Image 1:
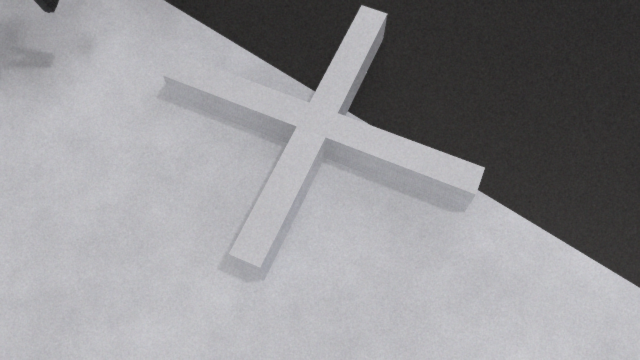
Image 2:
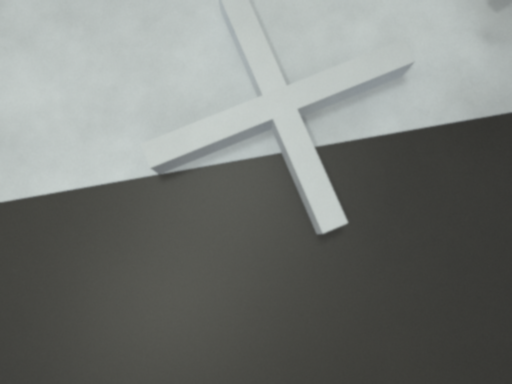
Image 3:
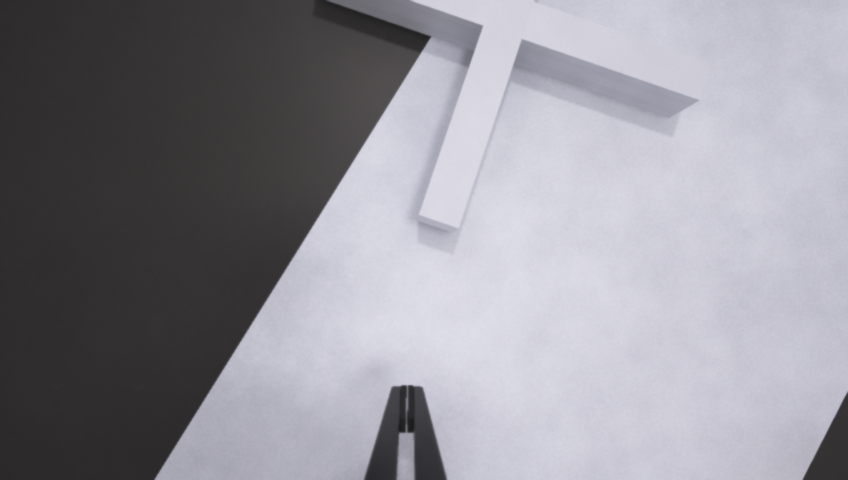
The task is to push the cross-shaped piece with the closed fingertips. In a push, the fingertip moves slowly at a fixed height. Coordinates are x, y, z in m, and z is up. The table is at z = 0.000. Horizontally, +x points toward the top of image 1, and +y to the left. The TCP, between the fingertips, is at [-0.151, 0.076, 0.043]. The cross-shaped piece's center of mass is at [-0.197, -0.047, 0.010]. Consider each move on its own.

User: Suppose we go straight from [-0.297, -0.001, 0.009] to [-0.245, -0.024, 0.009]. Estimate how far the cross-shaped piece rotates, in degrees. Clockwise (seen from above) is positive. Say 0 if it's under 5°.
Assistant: 0

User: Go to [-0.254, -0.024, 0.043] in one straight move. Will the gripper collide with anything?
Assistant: No

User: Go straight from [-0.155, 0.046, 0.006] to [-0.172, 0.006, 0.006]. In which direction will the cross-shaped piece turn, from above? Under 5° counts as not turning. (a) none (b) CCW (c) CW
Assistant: a

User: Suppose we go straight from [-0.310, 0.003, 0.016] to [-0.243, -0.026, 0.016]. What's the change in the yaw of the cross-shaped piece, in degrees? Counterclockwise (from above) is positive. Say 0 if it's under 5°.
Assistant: 0

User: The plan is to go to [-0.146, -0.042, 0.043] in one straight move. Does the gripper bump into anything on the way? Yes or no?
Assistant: No

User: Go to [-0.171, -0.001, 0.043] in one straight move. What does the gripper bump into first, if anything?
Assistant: Nothing

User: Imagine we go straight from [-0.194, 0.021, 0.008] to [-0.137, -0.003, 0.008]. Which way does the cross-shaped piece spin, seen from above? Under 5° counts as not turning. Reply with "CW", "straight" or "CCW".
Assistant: CW

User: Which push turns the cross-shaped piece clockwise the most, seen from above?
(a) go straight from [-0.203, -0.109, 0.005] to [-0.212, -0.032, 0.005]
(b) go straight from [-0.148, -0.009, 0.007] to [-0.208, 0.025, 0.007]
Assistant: (a)
